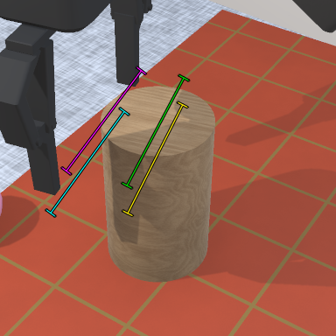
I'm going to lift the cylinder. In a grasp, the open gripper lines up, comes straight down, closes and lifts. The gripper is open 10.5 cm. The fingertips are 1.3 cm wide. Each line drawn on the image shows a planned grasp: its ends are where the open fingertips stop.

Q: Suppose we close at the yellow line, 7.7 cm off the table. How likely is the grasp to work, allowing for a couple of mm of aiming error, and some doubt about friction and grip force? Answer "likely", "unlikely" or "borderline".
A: likely
